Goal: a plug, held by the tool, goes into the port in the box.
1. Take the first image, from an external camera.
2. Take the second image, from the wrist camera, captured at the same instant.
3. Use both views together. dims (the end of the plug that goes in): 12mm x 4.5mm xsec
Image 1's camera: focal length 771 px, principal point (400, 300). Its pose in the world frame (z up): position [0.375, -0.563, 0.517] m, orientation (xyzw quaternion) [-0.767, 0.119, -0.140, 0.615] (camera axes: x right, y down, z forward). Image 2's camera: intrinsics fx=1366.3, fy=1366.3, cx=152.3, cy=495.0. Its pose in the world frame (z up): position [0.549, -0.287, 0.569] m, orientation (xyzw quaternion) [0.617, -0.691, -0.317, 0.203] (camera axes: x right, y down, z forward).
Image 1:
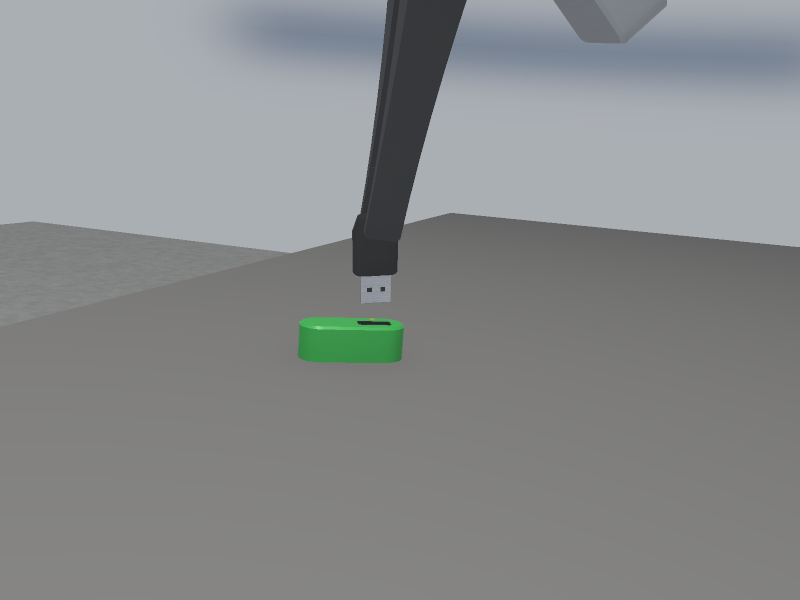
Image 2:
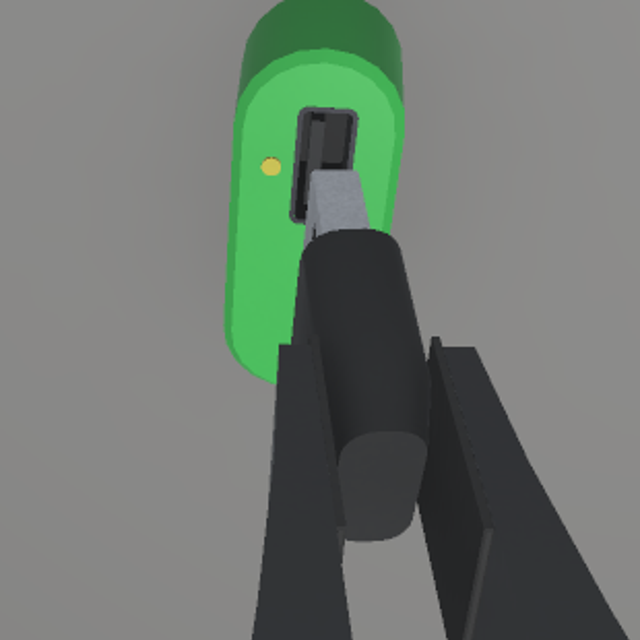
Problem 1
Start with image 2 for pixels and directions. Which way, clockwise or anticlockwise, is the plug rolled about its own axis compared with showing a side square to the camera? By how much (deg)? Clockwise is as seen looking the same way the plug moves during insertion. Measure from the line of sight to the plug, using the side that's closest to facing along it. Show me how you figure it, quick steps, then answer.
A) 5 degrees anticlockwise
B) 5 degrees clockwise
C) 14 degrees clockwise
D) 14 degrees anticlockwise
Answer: Across its tip, its midline runs from (305, 220) to (351, 220)
Square to the camera, that would run from (305, 225) to (351, 215)
So it's rolled about 14° clockwise
Answer: C
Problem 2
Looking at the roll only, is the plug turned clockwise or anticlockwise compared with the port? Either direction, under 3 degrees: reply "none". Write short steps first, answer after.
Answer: Across its tip, its midline runs from (305, 220) to (351, 220)
Matched to the port, that would run from (305, 220) to (351, 220)
So it's rolled about 0°
Answer: none
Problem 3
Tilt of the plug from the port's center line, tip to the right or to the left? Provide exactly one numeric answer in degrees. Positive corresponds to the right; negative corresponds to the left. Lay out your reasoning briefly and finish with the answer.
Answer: Tip at (328, 220)
30 mm back along its center line: (369, 444)
If it were straight, that would be at (321, 420)
The difference has a component of 48.5 px to the right
At about 12.25 px/mm, that's 48.5 / 12.25 = 4.0 mm
Its back end leans asin(4.0 / 30) = 8° that way, so its tip points to the left
Answer: -8
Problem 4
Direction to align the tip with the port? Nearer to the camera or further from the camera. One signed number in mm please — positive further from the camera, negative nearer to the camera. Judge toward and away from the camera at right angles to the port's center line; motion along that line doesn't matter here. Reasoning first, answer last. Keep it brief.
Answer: Image 2: tip at (328, 220), port at (322, 168)
Image 1: tip at (375, 301), port at (374, 323)
Let g be the gap along the axis, d the offset away from image 2's camera, and s the offset to the right in image 2
s ≈ 0.7 mm
In image 2 it looks 4.9 mm out along the axis: 0.5 g + 0.86 d = 4.9
In image 1 it looks 8.8 mm out along the axis: 0.97 g - 0.06 d - 0.23 s = 8.8
Solving: g = 9.3 mm, d = 0.3 mm
Answer: -0.3
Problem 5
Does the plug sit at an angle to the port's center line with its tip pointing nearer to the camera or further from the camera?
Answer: Nearer
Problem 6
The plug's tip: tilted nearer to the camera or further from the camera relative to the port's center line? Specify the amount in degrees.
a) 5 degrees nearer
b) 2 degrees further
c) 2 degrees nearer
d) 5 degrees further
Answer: a
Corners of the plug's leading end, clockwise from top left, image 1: (359, 300), (388, 298), (391, 302), (361, 304)
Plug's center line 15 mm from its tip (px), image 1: (375, 265)
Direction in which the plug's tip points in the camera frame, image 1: [-0.01, 0.94, 0.35]
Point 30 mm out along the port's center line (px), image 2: (315, 347)
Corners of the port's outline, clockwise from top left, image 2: (303, 111), (353, 114), (341, 222), (294, 219)
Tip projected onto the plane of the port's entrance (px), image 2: (330, 171)
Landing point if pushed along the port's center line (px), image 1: (373, 323)
